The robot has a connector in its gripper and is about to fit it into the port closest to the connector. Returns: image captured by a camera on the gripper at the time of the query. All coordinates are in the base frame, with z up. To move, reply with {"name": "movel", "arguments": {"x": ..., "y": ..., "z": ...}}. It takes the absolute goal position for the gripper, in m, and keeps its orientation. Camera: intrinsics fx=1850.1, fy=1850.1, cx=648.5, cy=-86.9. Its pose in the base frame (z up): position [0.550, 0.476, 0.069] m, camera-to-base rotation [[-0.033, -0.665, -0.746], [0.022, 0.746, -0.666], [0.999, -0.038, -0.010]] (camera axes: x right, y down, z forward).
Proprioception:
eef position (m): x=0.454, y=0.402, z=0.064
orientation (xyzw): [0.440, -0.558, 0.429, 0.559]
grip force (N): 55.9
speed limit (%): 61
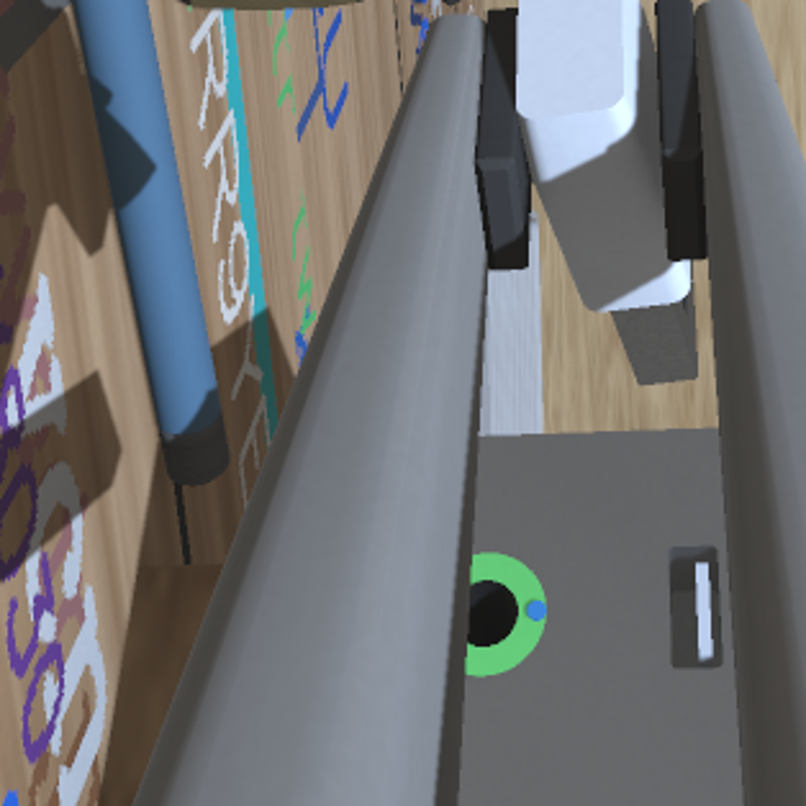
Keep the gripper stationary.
{"name": "movel", "arguments": {"x": 0.454, "y": 0.402, "z": 0.064}}
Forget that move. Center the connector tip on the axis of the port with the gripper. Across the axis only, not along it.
{"name": "movel", "arguments": {"x": 0.454, "y": 0.398, "z": 0.065}}
